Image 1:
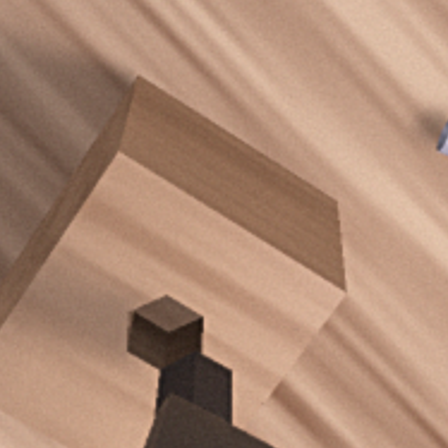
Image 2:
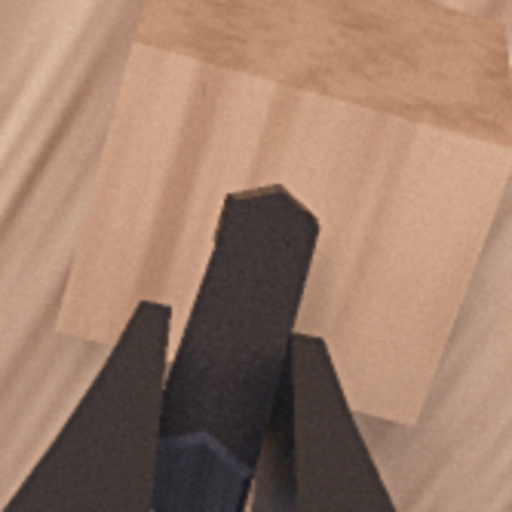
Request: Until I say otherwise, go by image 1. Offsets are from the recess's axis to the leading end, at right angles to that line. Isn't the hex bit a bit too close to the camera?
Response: No
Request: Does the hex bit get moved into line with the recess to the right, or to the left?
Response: left
